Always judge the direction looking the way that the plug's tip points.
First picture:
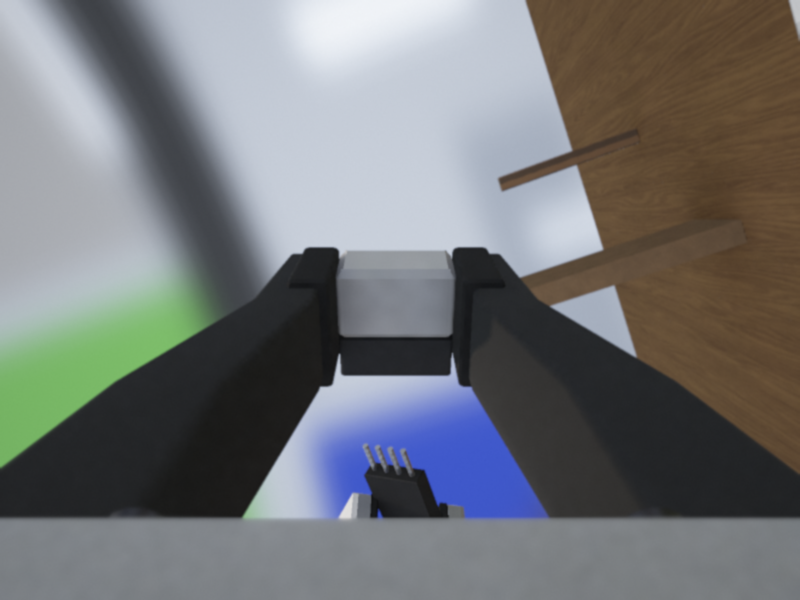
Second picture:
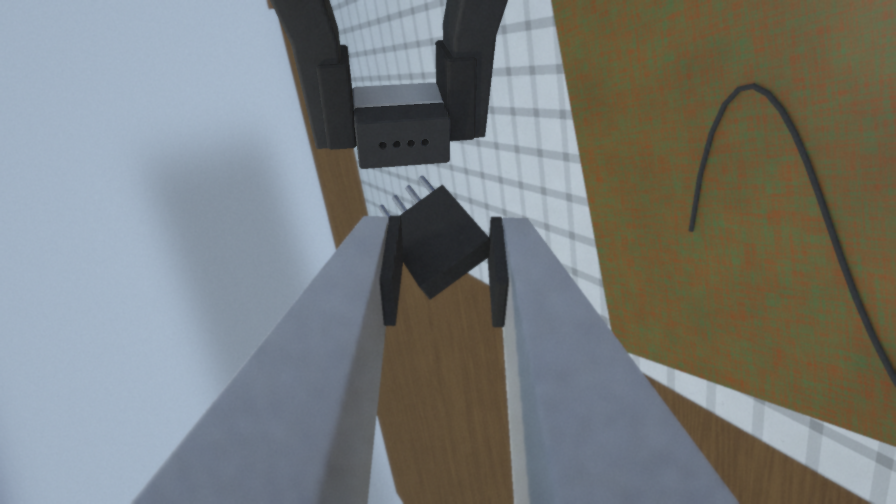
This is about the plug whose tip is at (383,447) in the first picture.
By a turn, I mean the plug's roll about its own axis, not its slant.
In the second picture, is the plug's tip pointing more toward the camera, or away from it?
Away
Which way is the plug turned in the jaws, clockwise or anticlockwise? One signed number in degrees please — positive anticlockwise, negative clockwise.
+26
